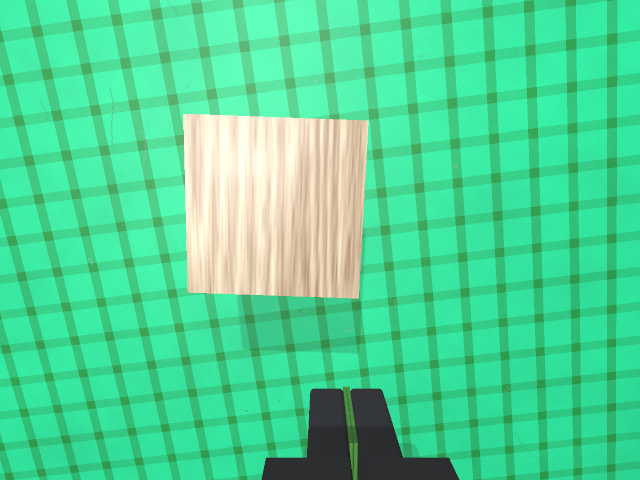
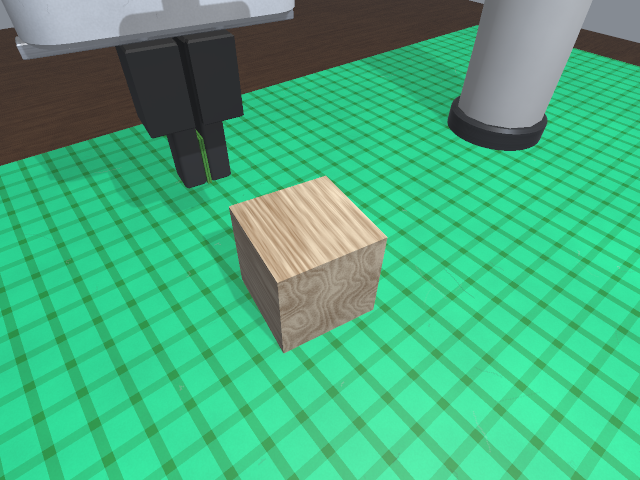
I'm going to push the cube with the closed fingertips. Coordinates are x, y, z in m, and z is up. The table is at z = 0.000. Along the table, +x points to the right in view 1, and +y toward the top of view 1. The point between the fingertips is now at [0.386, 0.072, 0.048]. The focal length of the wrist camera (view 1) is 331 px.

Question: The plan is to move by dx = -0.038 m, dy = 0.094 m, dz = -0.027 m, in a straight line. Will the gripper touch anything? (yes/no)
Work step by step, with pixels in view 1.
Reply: Path of the gripper's tip: [346, 409] to [257, 172]
Height above the table: 0.048 m to 0.020 m
After 0.046 m, a finger hits the cube at [337, 296].
Answer: yes
